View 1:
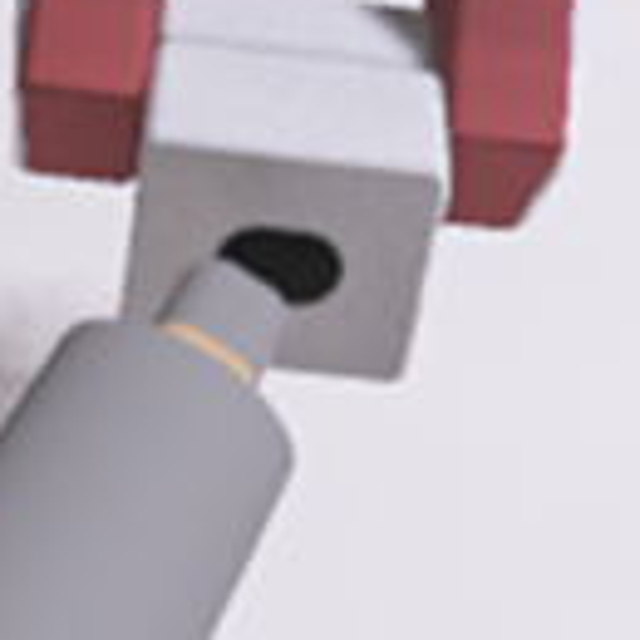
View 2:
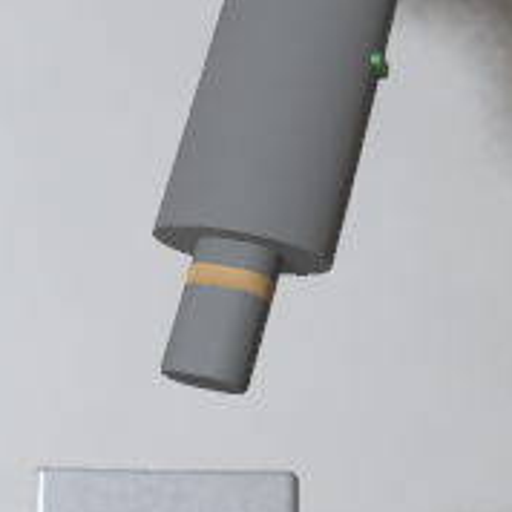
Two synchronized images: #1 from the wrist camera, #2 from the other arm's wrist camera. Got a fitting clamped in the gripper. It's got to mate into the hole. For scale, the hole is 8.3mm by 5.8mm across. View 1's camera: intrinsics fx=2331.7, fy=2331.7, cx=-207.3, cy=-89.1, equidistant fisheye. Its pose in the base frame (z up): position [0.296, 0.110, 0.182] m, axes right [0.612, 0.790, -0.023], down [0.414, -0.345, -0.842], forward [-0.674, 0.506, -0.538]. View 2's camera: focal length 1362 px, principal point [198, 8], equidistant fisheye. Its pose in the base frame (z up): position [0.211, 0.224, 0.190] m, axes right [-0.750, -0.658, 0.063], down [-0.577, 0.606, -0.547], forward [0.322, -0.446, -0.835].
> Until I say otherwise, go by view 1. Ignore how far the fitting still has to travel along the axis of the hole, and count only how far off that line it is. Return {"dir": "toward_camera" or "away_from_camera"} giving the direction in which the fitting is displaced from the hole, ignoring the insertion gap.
{"dir": "toward_camera"}
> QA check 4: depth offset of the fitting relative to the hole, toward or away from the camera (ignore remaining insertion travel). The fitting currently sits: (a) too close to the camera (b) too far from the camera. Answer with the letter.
a
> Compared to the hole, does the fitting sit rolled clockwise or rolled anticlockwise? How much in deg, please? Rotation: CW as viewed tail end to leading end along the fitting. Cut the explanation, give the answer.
clockwise, 21°
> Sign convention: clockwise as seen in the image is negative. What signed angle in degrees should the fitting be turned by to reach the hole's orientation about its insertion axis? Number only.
21
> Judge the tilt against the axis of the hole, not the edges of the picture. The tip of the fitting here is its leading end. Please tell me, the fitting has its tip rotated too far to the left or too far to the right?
Too far to the right.
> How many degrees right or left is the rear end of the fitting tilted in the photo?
15° left.
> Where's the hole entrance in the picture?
[278, 266]
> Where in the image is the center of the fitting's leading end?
[234, 302]
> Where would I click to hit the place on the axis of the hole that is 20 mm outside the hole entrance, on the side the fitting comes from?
[271, 456]
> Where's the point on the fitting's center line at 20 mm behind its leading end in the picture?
[127, 493]
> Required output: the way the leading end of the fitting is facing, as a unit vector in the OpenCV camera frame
[0.44, -0.39, 0.80]
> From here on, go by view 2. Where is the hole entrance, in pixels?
[164, 481]
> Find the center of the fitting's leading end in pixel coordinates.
[202, 382]
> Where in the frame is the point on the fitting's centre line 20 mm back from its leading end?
[266, 158]
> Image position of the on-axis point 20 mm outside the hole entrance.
[168, 244]
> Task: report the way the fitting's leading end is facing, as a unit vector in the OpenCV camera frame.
[-0.27, 0.85, -0.45]
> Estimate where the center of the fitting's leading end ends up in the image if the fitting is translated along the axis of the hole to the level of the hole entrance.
[201, 479]
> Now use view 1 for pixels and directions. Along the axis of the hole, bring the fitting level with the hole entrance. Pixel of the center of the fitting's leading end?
[238, 233]
